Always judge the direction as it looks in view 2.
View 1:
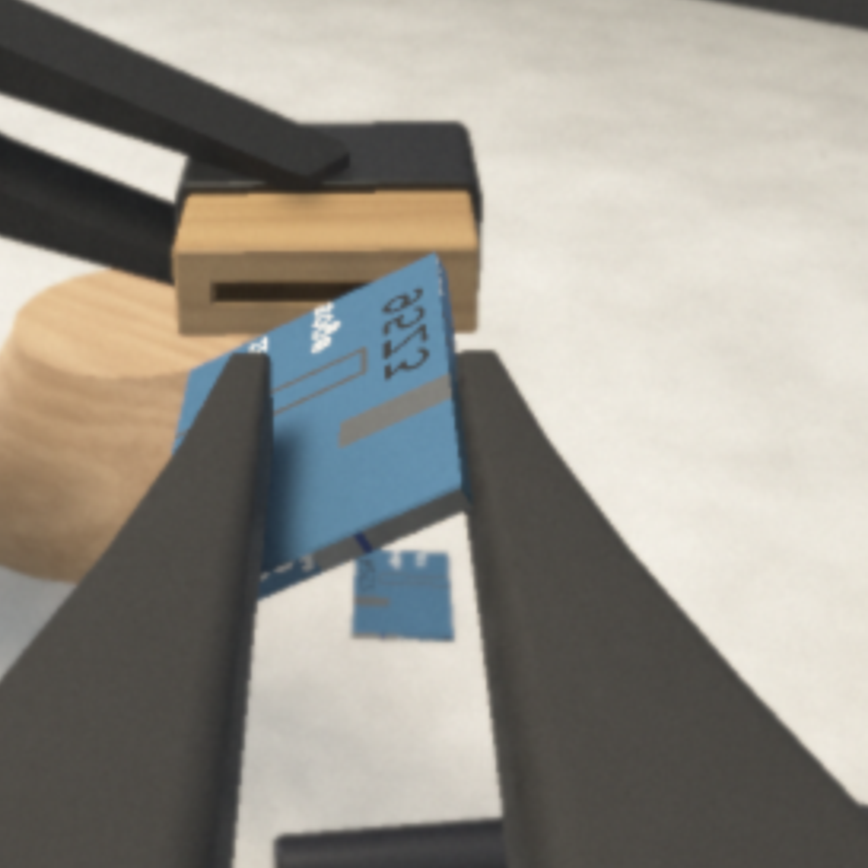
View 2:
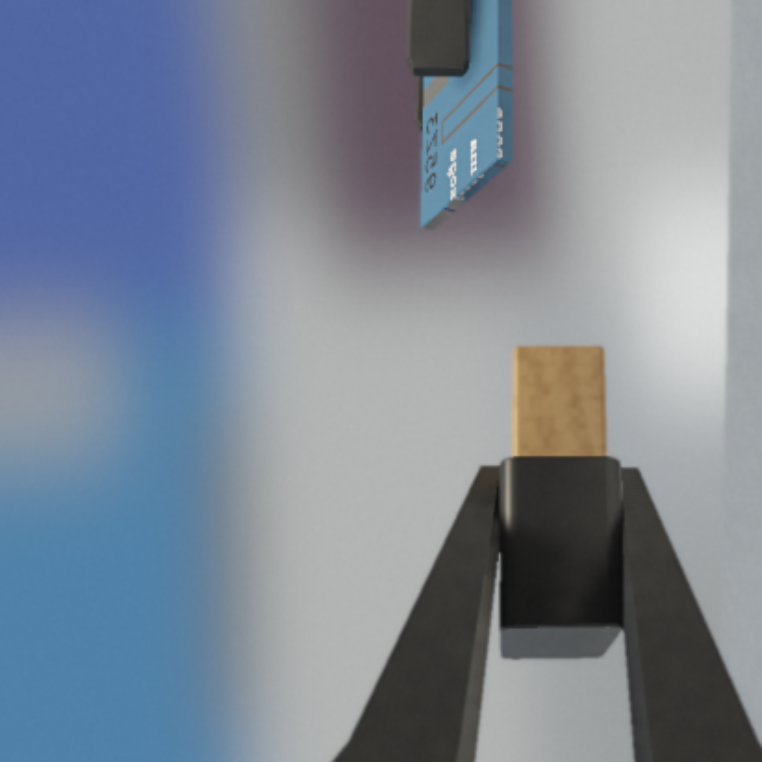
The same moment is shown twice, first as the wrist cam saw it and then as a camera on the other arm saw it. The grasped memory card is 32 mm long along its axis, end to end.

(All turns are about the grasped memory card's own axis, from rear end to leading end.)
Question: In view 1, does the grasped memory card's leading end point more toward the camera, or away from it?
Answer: away

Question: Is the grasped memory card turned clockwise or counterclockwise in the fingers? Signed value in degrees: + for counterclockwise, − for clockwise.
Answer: -28

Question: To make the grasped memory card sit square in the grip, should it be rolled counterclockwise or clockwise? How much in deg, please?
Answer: counterclockwise, 28°

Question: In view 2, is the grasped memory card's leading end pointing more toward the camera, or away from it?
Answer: toward
